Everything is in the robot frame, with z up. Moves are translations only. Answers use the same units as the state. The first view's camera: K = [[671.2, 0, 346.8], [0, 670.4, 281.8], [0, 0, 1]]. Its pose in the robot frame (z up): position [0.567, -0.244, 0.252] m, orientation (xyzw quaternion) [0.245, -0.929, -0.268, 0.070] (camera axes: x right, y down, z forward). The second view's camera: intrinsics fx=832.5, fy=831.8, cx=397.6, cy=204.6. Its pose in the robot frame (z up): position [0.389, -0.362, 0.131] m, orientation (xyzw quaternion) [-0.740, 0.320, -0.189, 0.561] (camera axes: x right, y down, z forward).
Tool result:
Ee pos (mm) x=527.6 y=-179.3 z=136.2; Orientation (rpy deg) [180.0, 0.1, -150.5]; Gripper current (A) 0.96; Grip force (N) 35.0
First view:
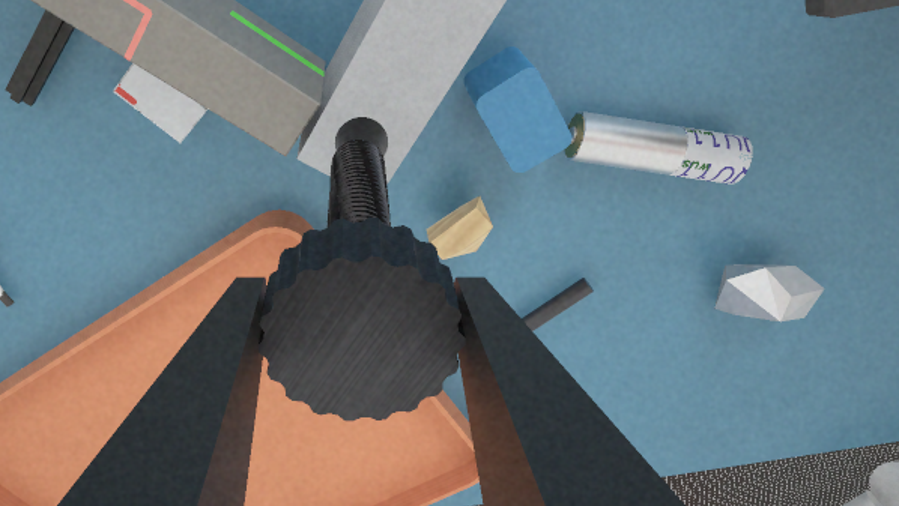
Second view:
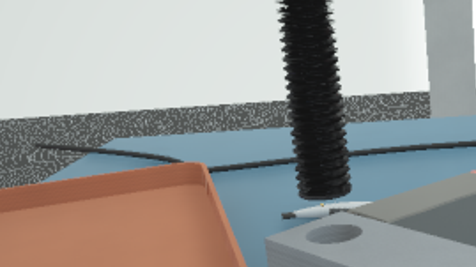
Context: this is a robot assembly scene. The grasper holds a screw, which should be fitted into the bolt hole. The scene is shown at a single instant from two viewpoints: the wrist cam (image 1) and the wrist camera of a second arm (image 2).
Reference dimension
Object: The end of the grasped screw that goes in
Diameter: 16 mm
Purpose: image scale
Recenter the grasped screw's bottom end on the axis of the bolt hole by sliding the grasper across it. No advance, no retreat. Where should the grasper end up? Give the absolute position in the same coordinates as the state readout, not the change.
x=527.5 y=-181.5 z=136.2

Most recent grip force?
35.0 N

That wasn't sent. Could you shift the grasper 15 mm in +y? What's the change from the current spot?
x=0.0 y=15.0 z=0.0
